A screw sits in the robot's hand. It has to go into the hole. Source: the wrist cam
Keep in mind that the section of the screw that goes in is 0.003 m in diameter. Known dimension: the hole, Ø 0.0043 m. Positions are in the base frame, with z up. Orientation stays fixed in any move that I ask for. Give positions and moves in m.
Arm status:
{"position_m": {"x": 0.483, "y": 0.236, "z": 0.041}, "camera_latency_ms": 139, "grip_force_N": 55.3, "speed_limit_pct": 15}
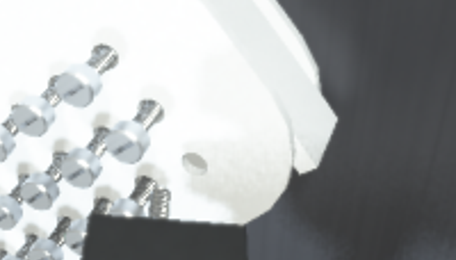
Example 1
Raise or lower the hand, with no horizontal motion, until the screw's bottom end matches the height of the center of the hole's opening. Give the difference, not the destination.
{"x": 0.000, "y": 0.000, "z": -0.008}
